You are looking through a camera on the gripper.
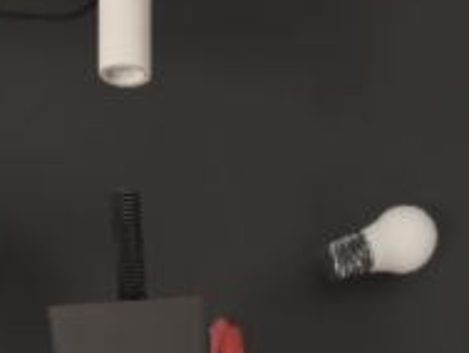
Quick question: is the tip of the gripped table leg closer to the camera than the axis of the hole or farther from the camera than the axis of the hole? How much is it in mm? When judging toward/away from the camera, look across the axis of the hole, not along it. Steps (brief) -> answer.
Tip at (124, 192), hole at (124, 75)
Gap along the axis ≈ 22.5 mm
Pushed straight in, it lands at (124, 72)
Its miss has a component of 2.8 px closer to the camera
Scale that way ≈ 2.31 px/mm
Offset = 2.8 / 2.31 = 1.2 mm
Final answer: Closer, 1.2 mm
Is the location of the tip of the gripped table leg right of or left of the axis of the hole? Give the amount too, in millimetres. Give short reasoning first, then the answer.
Tip at (124, 192), hole at (124, 75)
Gap along the axis ≈ 22.5 mm
Pushed straight in, it lands at (124, 72)
Its miss has a component of 0.8 px left
Scale that way ≈ 5.19 px/mm
Offset = 0.8 / 5.19 = 0.2 mm
Final answer: Left, 0.2 mm
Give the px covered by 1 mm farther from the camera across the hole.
2.3
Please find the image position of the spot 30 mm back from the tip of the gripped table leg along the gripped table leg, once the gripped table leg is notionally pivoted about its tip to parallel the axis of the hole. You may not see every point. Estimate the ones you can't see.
(124, 347)
